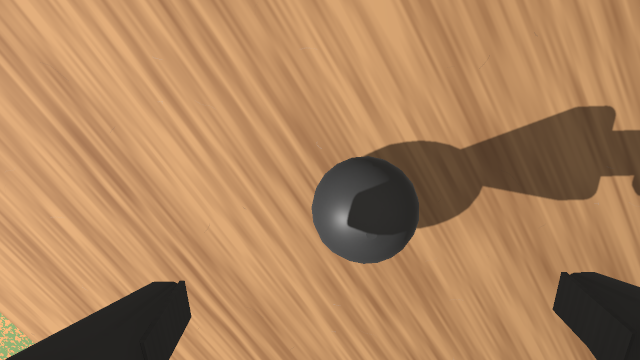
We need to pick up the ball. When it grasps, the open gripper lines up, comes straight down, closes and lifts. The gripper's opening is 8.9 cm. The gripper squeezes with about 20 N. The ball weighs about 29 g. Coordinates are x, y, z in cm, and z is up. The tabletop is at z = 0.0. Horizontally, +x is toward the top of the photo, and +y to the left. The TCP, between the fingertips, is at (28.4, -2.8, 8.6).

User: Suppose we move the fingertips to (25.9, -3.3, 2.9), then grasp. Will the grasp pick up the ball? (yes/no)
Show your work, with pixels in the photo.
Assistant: Open fingertips: (258, 259) and (466, 255)
Their height above the table: 2.9 cm
Way in: clear.
The fingers overlap it by 1.1 cm from their tips.
They meet a corner or a slope.
That's too steep for friction to hold.
Answer: no
